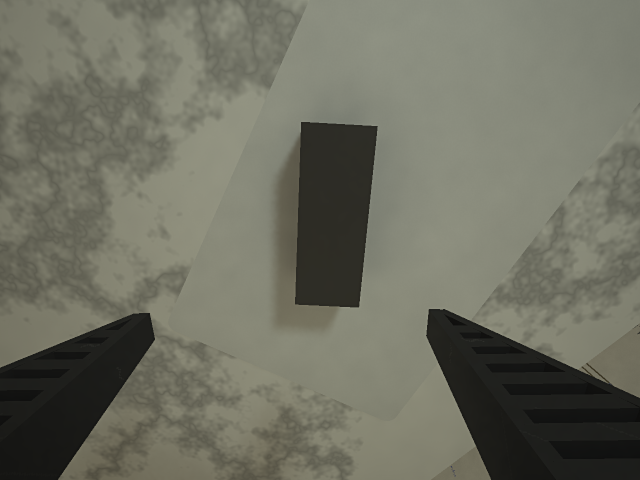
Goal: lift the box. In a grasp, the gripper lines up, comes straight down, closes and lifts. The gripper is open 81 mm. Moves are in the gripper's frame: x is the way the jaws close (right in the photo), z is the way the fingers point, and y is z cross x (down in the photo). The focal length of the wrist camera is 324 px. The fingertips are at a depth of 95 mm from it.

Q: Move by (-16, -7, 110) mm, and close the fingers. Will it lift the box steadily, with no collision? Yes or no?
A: No

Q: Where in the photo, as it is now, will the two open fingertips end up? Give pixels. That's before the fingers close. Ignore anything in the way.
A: (213, 214) and (346, 212)

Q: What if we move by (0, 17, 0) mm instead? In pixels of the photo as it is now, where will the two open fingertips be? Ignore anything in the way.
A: (162, 373) and (422, 369)

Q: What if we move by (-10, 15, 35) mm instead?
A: (178, 310) and (373, 307)

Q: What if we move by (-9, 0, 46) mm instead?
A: (184, 266) and (372, 263)
